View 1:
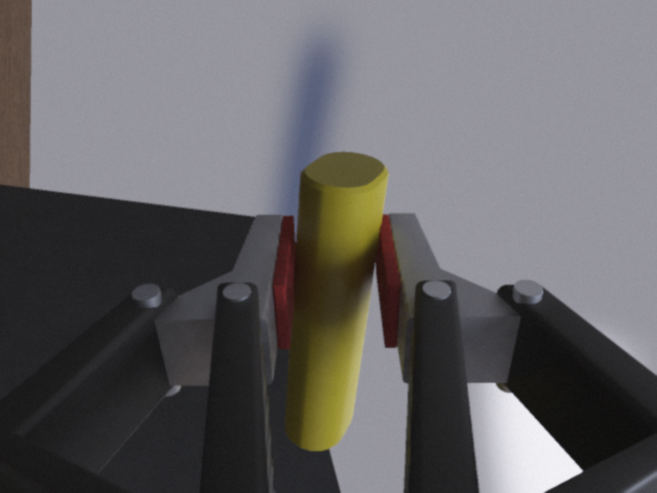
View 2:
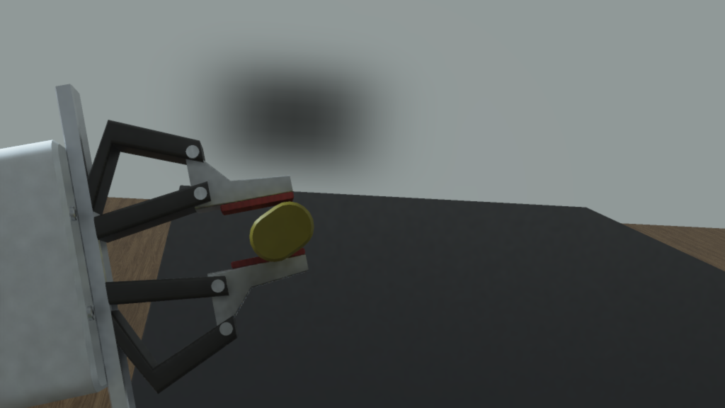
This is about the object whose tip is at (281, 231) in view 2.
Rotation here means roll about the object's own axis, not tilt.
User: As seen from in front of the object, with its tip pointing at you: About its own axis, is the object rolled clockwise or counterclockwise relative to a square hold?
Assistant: counterclockwise
